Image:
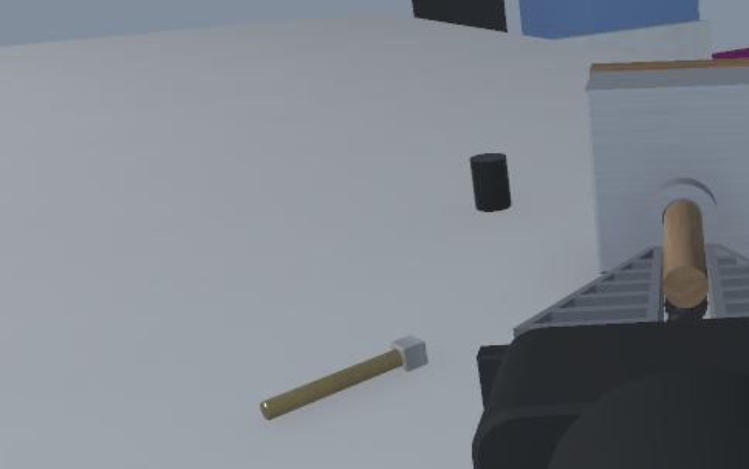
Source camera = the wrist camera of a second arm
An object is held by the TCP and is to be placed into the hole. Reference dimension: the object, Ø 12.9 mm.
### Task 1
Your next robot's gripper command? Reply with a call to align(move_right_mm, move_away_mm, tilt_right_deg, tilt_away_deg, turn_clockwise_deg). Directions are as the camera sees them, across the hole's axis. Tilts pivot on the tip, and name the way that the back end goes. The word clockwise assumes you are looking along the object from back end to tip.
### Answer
align(0.0, -0.1, 0, -1, 0)
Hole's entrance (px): (682, 218)
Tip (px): (682, 218)
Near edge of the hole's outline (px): (681, 198)
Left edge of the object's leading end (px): (663, 219)
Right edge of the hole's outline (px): (703, 216)
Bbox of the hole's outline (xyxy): [662, 198, 703, 237]
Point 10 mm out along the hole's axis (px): (683, 227)
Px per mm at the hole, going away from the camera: 2.8
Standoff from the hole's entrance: 0.2 mm
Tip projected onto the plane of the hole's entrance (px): (682, 218)
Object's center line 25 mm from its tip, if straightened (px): (684, 243)
